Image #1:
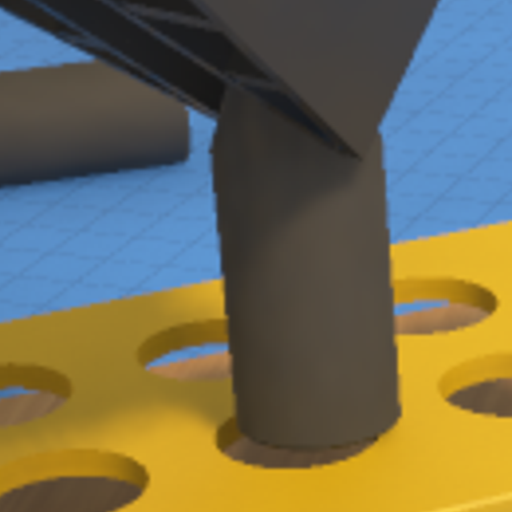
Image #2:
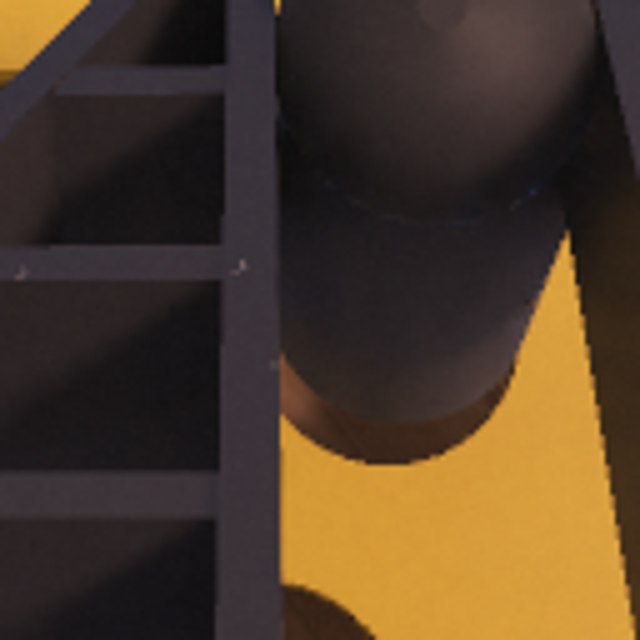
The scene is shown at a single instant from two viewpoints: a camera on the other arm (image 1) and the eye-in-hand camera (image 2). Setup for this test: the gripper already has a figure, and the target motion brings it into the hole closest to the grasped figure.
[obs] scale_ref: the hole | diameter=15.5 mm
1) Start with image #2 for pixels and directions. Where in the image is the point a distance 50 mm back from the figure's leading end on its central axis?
(442, 7)

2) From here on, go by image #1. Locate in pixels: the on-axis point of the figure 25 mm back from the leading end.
(297, 157)

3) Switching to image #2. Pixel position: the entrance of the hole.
(384, 324)

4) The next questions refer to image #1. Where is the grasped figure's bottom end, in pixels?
(319, 422)

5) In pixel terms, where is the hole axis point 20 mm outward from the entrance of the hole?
(280, 227)

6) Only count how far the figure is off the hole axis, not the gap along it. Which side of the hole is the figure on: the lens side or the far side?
the far side

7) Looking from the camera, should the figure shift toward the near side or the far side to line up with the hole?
Near side

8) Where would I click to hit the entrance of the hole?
(298, 432)

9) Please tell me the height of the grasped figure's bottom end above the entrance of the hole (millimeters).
0.6 mm

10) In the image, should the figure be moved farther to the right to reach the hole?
No

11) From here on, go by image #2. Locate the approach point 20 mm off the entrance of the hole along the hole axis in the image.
(419, 258)

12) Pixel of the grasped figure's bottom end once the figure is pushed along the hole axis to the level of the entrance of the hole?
(396, 289)

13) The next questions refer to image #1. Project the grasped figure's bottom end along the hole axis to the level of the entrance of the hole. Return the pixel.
(319, 428)

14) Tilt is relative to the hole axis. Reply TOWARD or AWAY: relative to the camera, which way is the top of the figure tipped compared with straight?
AWAY

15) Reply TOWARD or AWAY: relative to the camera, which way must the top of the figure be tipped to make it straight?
TOWARD

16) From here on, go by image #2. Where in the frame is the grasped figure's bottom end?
(397, 287)

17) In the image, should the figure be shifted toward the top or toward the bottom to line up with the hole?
Toward the bottom

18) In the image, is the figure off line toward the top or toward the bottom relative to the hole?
Toward the top
